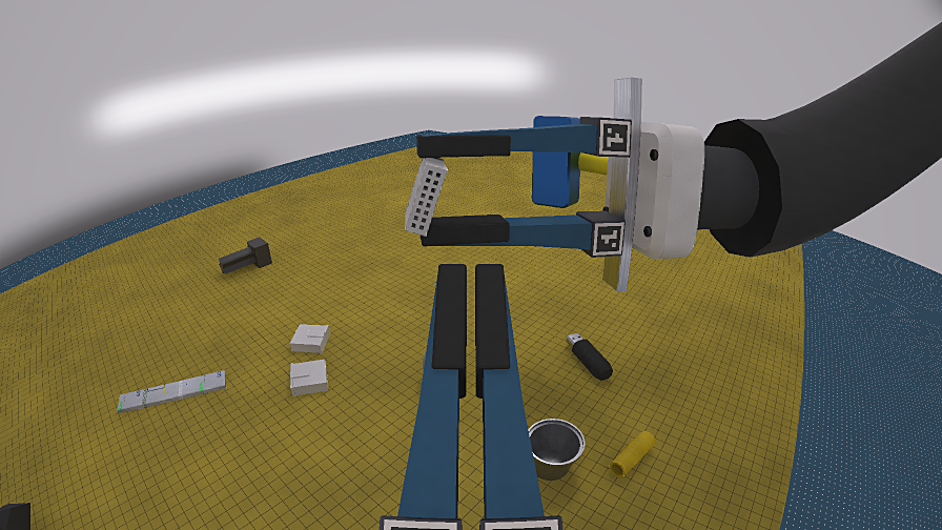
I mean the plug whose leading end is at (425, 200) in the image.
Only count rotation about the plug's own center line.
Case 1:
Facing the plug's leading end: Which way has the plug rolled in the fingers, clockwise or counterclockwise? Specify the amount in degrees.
19° clockwise

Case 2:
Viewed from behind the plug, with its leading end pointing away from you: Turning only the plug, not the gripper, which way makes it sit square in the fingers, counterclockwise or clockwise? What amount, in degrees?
19° clockwise

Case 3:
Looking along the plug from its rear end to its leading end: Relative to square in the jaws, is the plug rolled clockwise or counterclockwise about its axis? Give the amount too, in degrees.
19° counterclockwise

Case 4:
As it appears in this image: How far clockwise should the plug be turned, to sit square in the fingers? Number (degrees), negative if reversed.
-19
